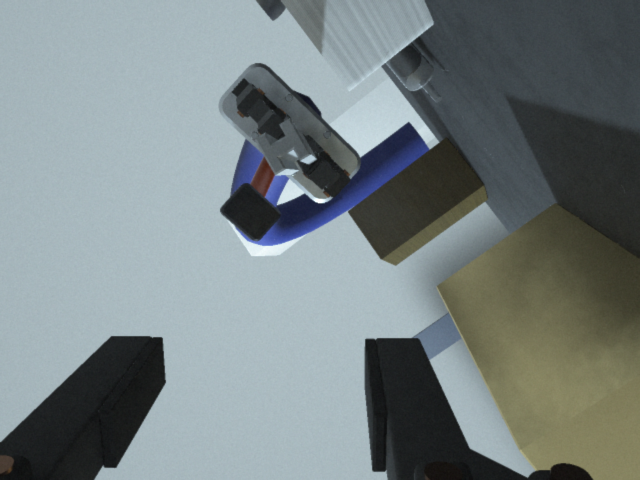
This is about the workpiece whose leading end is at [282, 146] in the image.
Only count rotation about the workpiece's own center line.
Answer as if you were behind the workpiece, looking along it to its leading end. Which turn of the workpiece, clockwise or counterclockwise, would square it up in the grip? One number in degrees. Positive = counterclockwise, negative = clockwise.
-17
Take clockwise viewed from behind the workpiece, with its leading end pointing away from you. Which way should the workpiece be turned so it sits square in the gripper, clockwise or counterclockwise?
clockwise
